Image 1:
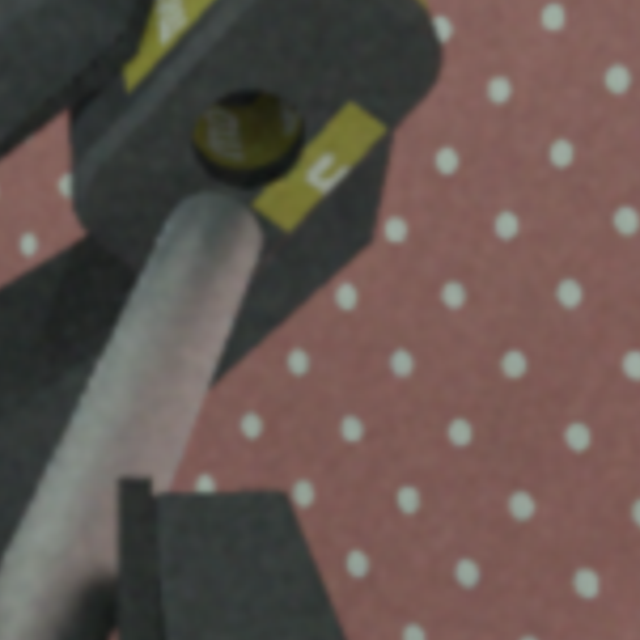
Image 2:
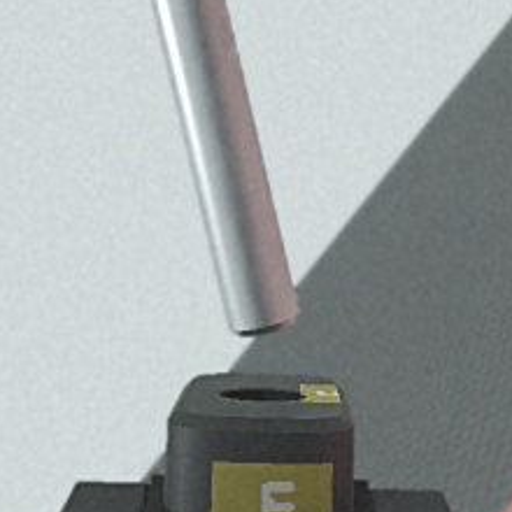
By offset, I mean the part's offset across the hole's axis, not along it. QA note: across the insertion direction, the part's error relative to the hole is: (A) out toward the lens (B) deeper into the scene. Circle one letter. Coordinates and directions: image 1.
B
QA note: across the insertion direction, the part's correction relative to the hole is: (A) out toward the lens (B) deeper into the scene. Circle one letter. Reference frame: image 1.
A
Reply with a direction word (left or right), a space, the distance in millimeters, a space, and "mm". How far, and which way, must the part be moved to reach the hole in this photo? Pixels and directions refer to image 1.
right 4 mm
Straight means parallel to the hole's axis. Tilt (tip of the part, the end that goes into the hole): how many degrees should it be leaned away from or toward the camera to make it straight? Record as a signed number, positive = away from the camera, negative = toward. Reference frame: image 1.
-8°
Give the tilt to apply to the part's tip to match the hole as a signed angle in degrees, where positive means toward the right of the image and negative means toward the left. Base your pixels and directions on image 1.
-13°
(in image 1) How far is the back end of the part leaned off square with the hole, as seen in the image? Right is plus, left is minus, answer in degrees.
-13°
